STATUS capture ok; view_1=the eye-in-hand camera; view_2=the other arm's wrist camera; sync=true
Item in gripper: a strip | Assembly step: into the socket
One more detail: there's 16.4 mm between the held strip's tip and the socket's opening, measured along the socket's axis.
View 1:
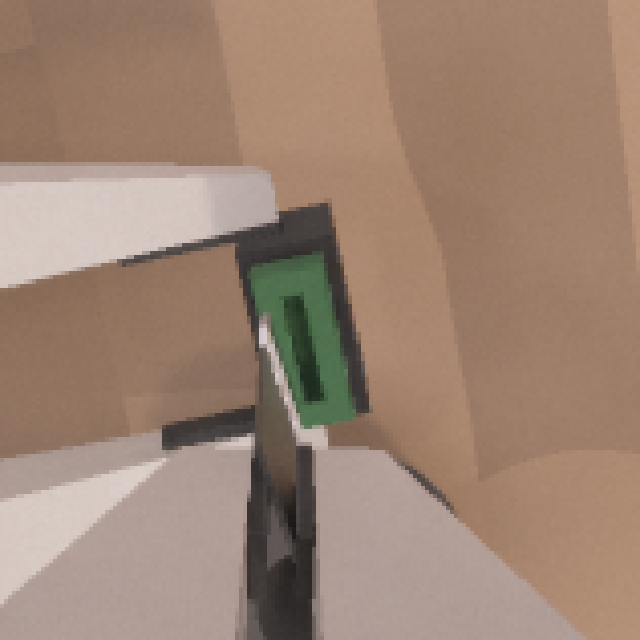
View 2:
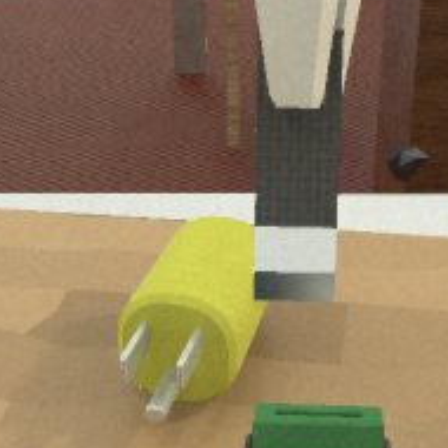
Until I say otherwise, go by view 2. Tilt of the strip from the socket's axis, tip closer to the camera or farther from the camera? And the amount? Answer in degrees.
0.0 degrees
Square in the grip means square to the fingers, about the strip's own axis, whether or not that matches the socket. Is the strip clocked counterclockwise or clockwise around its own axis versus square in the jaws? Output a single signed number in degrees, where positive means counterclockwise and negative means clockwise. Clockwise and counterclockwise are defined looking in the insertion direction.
18.1
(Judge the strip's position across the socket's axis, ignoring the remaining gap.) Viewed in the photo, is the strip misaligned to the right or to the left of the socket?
Left
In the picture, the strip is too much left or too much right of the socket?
Too much left
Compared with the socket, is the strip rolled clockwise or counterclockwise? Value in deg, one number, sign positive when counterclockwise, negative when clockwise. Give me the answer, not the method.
5.2
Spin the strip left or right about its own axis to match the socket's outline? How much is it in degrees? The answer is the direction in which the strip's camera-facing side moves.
5.2 degrees left
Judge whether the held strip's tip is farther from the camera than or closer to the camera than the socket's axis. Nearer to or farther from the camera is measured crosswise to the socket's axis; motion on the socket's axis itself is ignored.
closer
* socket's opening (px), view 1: (303, 350)
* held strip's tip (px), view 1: (281, 365)
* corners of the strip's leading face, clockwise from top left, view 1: (260, 316), (269, 313), (301, 414), (293, 417)
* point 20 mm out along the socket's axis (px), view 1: (304, 412)
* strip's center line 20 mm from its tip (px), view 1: (279, 436)
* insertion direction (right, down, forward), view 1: [-0.03, -0.19, 0.98]
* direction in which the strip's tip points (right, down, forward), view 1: [-0.03, -0.19, 0.98]
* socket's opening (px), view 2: (319, 412)
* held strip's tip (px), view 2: (293, 300)
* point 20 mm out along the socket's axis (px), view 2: (323, 273)
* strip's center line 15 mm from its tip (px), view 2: (296, 189)
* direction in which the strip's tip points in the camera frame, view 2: [-0.03, 0.97, 0.24]
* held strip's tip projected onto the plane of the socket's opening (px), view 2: (290, 415)
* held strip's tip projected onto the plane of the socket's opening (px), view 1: (282, 318)
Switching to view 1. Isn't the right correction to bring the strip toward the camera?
No
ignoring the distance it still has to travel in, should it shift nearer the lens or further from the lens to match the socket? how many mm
further from the lens, 3.5 mm
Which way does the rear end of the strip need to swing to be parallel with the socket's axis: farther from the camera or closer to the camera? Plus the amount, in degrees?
0.0 degrees
